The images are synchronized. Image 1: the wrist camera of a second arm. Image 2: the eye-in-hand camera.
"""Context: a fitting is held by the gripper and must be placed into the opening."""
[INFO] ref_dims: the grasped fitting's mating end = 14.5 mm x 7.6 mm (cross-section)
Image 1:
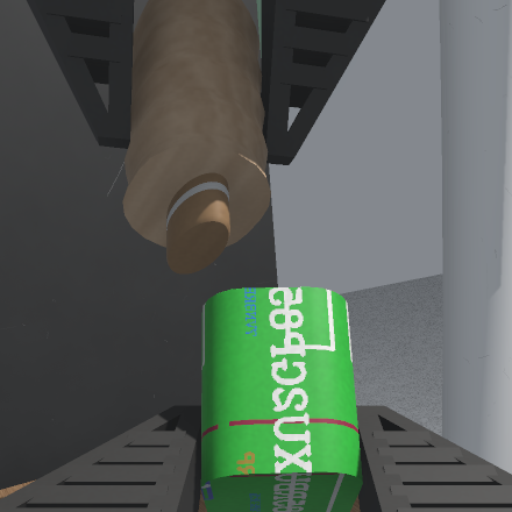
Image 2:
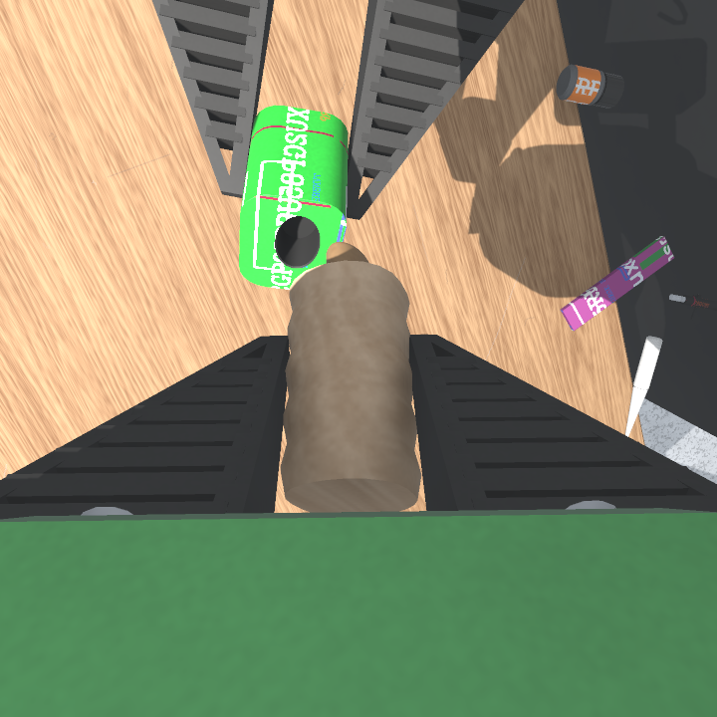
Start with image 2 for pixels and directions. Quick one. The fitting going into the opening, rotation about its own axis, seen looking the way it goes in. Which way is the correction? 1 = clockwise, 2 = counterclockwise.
1
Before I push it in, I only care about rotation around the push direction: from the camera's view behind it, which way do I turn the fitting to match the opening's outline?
Clockwise
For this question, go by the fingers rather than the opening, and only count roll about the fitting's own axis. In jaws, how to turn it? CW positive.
+22.2°
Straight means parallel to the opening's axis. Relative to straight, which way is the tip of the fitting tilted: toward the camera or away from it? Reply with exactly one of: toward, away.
toward
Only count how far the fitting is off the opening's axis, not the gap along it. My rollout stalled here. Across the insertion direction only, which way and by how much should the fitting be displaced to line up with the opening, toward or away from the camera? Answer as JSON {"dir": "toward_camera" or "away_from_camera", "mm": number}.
{"dir": "away_from_camera", "mm": 6.7}
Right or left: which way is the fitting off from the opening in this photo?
It's off to the right.
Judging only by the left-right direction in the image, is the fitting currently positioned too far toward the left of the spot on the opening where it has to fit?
No
